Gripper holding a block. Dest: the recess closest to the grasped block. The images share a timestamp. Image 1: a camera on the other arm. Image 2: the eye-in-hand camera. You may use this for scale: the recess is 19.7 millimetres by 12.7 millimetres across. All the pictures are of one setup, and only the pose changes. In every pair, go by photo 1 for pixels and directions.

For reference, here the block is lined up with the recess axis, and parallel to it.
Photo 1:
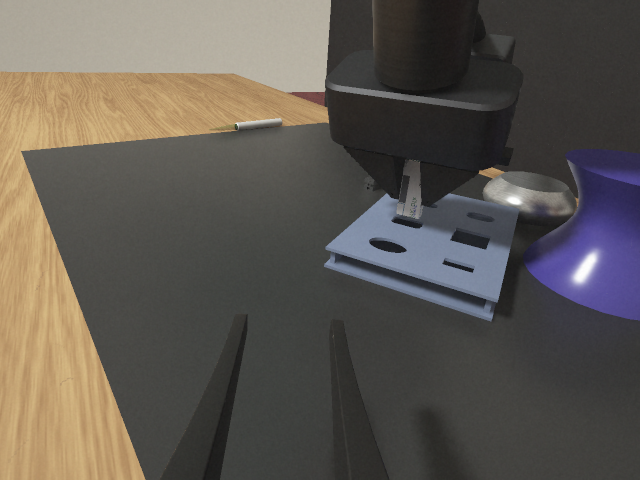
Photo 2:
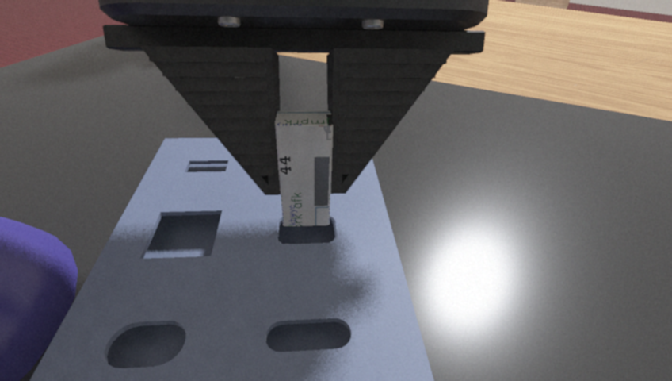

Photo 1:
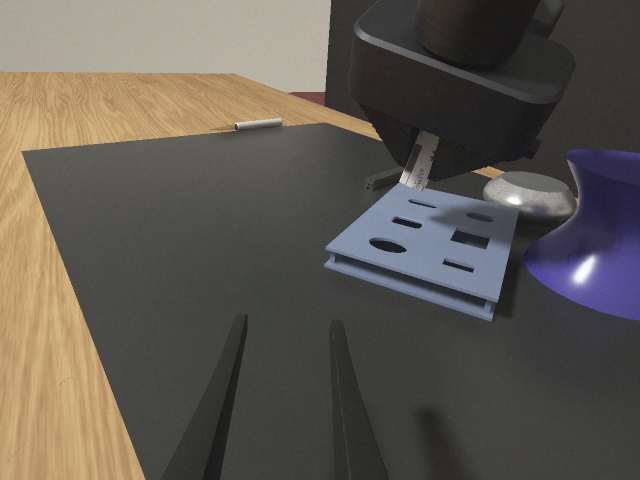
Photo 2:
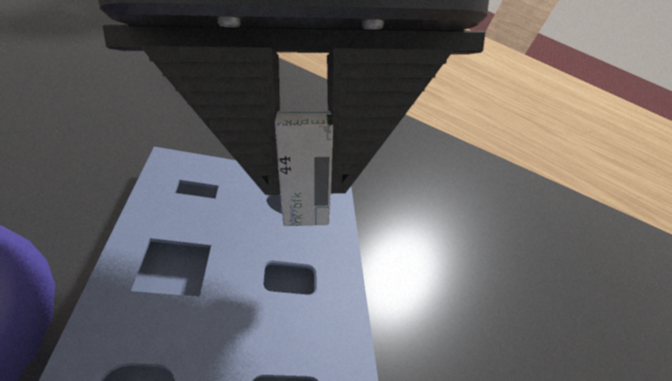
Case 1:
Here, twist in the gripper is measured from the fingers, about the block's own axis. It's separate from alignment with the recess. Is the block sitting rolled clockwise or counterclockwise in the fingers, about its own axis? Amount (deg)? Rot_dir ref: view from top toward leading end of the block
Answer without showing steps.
0 deg
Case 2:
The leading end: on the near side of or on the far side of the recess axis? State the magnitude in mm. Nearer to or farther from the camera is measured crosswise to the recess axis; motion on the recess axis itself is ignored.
5.6 mm to the near side
